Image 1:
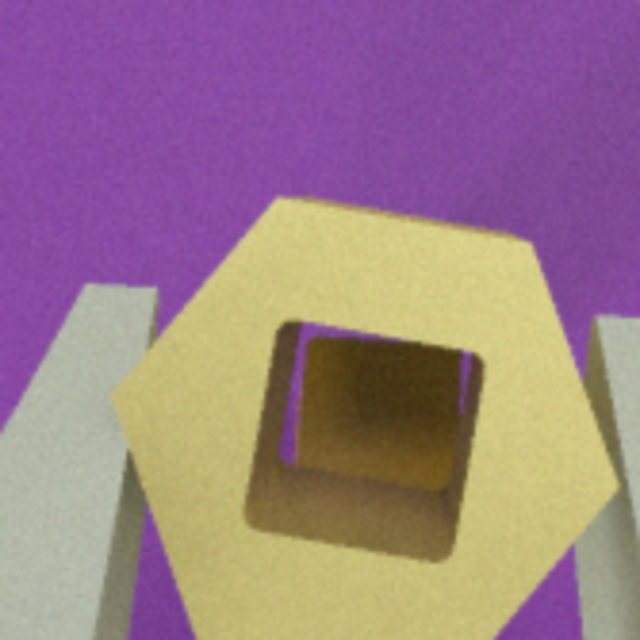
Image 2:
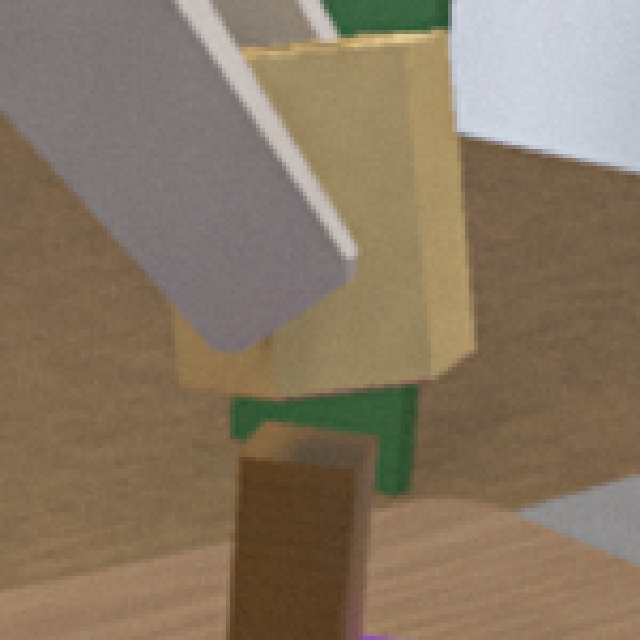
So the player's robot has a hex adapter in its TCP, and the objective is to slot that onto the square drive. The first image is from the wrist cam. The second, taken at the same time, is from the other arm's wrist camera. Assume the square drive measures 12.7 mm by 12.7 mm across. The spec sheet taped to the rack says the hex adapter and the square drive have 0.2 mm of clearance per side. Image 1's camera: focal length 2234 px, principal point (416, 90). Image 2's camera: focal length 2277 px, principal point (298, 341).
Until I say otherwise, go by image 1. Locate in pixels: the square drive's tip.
(380, 419)
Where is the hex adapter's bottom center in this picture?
(377, 392)
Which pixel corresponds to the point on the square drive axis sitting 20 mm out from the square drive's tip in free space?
(393, 397)
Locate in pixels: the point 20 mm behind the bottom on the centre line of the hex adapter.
(370, 418)
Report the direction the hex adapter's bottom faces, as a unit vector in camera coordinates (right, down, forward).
[0.01, 0.05, 1.00]
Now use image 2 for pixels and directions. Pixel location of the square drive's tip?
(309, 445)
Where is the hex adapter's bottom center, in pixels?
(329, 370)
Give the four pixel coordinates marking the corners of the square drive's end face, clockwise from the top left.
(265, 421), (379, 437), (356, 471), (236, 454)
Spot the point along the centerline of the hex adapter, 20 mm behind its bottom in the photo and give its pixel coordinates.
(311, 180)
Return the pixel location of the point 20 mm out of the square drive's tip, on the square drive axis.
(323, 261)
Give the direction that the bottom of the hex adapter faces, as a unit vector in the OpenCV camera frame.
[0.09, 0.98, 0.16]
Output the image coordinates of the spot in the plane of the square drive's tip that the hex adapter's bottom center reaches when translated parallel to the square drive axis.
(323, 445)
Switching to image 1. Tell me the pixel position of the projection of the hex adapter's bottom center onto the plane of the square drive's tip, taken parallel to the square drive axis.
(372, 401)
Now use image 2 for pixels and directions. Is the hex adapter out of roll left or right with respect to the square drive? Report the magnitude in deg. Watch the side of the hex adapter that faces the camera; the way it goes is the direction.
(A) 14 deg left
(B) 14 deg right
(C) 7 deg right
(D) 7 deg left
D
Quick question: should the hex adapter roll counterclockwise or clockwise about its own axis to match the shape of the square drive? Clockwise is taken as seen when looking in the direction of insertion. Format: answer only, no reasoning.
Counterclockwise
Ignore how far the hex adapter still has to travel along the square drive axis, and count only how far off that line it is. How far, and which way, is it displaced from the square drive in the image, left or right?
1.5 mm right
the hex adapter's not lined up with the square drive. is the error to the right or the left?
to the right
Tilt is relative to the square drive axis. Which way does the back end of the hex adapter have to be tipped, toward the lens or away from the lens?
Toward the lens
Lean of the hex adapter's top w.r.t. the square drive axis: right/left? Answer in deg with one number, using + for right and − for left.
-10
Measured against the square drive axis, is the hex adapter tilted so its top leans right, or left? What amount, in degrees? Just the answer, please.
10 deg left
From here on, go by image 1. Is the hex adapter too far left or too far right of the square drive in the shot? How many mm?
Left, 0.6 mm
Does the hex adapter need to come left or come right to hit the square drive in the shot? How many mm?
Right, 0.6 mm
